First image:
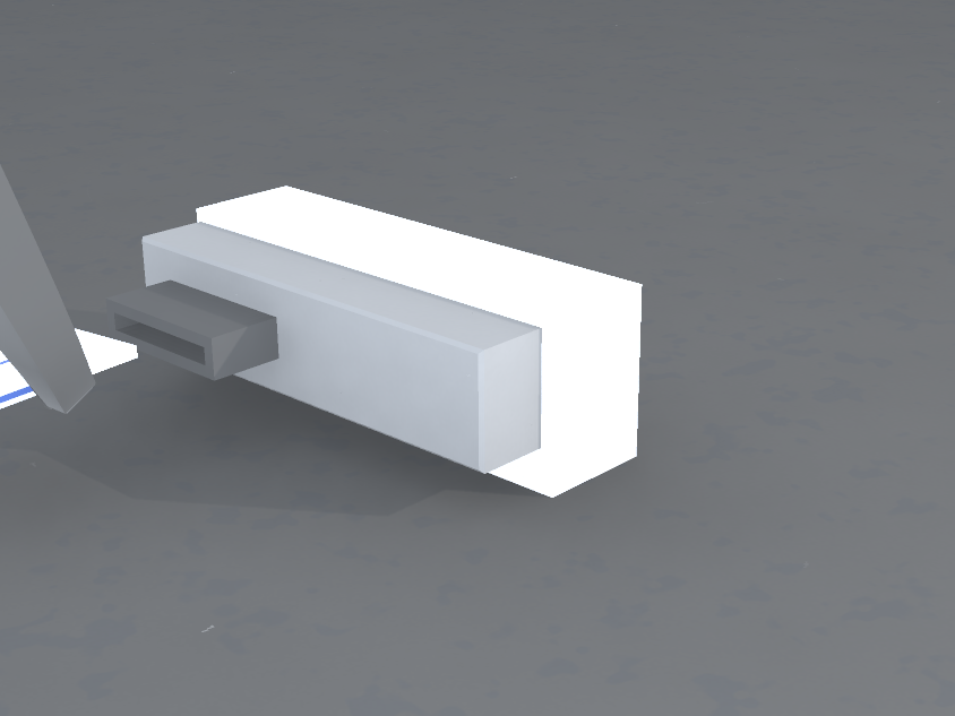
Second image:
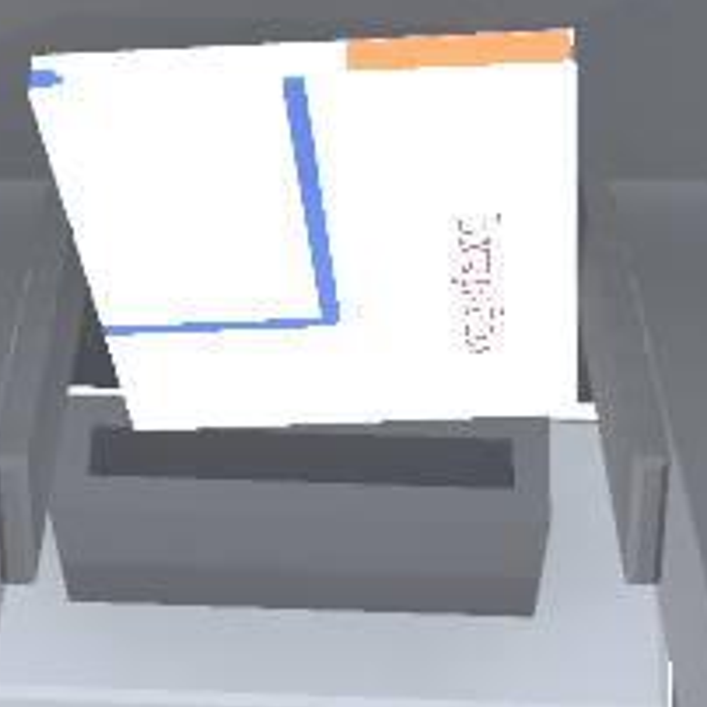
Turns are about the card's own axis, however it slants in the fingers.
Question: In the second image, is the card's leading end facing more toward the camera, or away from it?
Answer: Away
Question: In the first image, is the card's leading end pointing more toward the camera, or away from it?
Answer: Away
